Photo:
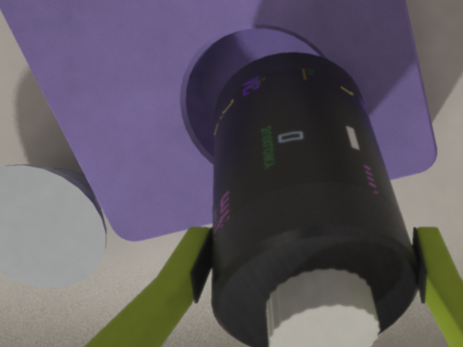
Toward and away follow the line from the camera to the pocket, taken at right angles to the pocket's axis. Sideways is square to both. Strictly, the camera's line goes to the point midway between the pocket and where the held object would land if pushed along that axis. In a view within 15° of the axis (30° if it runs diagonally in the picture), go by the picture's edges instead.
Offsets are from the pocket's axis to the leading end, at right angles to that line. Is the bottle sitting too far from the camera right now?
No

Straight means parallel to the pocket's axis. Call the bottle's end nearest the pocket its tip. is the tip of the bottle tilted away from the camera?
no

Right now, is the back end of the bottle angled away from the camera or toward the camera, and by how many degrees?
Away from the camera, 13 degrees

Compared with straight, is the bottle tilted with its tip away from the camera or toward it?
It's tilted with its tip toward the camera.

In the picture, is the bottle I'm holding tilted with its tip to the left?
Yes

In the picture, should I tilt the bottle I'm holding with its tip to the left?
No

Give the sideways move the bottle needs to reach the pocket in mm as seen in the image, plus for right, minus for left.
-12 mm

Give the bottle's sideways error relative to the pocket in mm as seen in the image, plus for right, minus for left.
+12 mm
